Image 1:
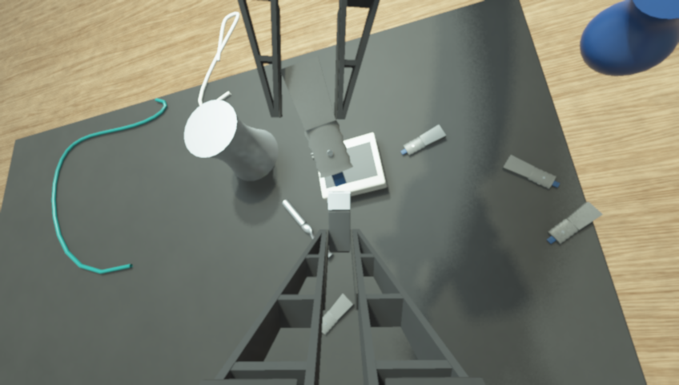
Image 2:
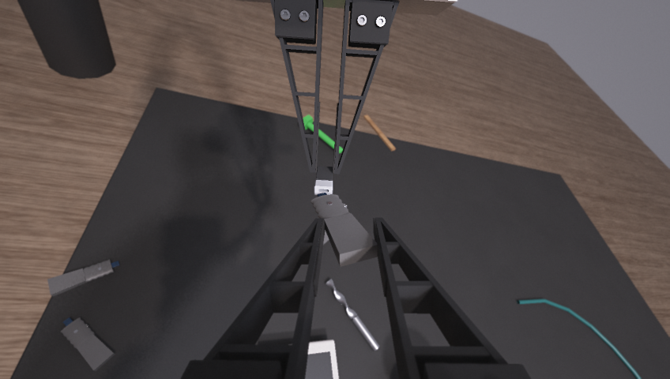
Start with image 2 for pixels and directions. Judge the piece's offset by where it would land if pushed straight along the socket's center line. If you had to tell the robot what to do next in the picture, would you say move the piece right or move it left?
I'd say move it right.
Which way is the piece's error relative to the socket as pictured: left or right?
Left
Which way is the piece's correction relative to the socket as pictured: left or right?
Right
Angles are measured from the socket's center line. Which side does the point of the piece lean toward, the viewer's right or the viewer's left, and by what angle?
The viewer's left, 18°
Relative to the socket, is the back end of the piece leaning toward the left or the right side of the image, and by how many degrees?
Toward the right side, 18 degrees
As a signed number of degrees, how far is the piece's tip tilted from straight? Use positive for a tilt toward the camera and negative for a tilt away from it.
-3°
